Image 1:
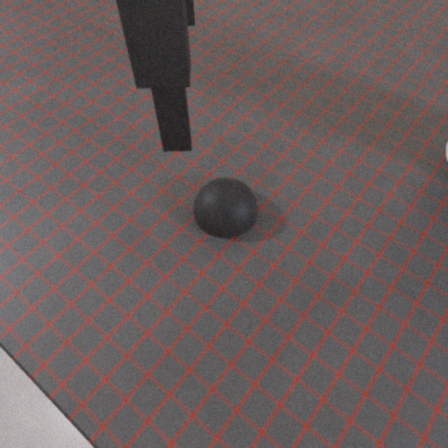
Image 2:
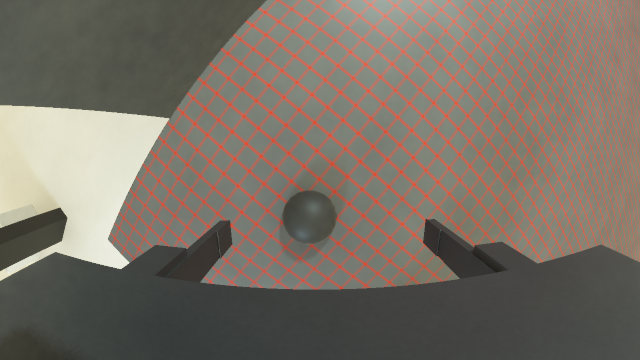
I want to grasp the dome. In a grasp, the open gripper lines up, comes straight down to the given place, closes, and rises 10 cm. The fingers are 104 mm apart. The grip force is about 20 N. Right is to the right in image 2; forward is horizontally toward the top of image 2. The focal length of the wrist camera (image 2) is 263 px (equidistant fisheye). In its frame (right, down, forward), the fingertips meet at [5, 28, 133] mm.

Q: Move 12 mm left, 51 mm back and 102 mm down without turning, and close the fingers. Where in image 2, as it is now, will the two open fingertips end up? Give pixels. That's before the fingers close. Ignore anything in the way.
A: [257, 245] and [367, 246]

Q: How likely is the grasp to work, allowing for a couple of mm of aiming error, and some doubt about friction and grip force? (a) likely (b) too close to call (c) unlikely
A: c

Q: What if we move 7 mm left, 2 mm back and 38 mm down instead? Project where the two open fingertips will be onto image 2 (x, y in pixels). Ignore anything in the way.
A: [239, 215] and [392, 214]

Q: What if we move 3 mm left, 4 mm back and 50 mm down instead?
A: [248, 213] and [393, 213]

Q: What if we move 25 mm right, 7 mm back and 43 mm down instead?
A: [286, 221] and [431, 218]

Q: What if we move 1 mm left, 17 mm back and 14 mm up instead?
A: [225, 271] and [428, 269]

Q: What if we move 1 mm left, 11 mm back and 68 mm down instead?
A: [258, 215] and [389, 215]

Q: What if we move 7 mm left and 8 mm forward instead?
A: [218, 217] and [414, 217]

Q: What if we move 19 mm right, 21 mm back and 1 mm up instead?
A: [268, 269] and [449, 262]

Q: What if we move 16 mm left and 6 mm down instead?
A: [208, 227] and [393, 228]
